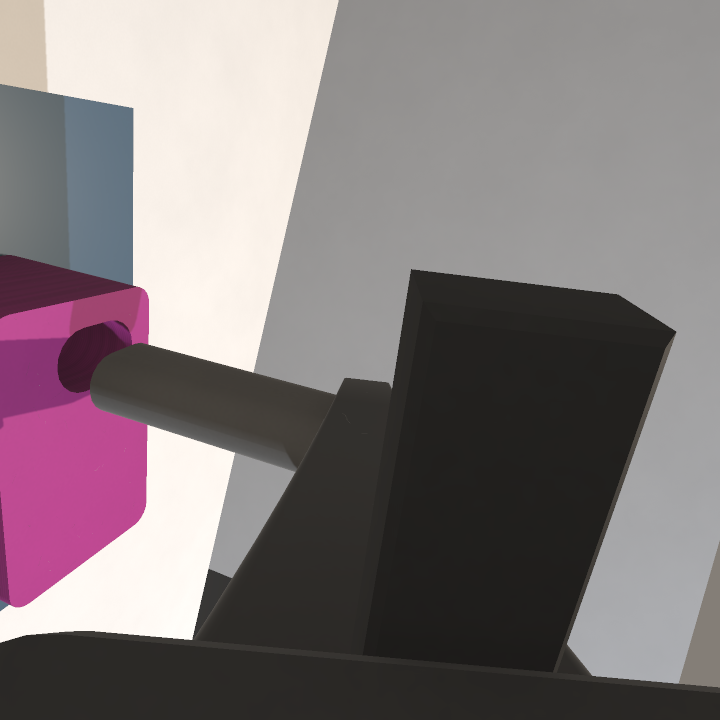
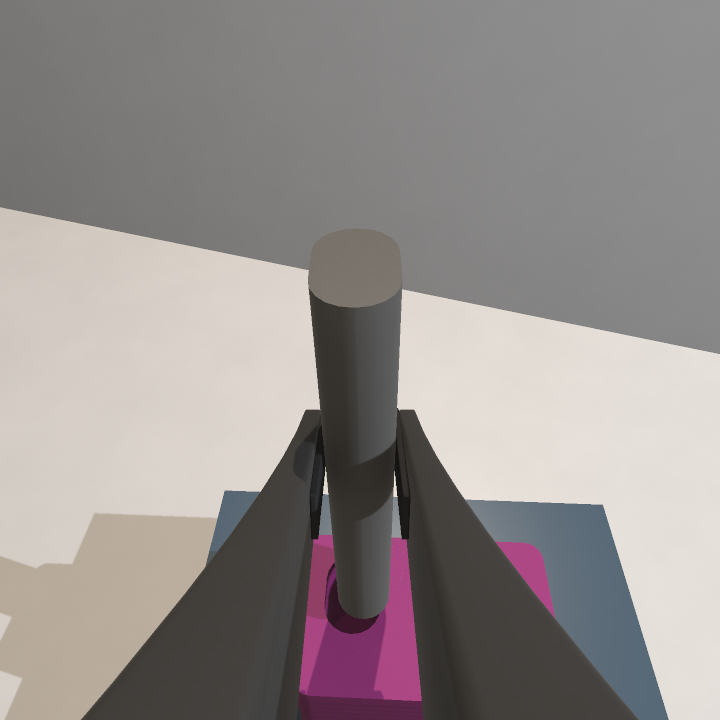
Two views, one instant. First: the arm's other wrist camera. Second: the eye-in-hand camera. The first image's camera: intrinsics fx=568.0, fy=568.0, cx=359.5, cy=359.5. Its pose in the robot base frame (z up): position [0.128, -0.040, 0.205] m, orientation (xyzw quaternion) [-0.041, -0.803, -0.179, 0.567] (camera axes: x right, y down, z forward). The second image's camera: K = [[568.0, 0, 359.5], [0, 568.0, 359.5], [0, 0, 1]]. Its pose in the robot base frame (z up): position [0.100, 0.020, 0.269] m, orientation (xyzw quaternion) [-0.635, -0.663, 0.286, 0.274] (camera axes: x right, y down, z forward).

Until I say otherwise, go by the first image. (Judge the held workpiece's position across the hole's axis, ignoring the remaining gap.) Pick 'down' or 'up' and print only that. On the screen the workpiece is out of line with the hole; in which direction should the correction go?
up
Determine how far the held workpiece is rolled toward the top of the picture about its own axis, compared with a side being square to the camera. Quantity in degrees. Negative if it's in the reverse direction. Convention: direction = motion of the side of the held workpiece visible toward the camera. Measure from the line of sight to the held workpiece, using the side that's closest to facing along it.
-31.2
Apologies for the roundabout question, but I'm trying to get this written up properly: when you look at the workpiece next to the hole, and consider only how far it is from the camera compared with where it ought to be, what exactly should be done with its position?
Move it closer to the camera
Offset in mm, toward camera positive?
-1.3 mm
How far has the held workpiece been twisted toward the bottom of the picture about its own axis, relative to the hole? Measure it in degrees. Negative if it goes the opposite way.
2.5
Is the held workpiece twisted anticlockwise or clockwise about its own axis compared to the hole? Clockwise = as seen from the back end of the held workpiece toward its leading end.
Anticlockwise
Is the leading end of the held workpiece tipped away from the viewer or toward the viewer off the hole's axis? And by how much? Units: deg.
0.4° away
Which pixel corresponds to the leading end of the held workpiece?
[124, 375]
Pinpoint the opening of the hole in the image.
[97, 355]
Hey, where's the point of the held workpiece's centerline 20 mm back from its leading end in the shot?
[193, 396]
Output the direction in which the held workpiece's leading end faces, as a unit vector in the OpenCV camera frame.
[-0.93, -0.23, 0.30]
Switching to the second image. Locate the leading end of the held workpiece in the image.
[363, 580]
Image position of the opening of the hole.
[353, 592]
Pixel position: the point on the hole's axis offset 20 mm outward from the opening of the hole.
[352, 559]
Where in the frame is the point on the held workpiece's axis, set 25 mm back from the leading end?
[362, 534]
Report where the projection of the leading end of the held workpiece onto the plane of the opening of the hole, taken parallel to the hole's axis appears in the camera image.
[363, 593]
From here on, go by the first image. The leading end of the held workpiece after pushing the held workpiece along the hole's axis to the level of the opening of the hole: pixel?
[97, 367]
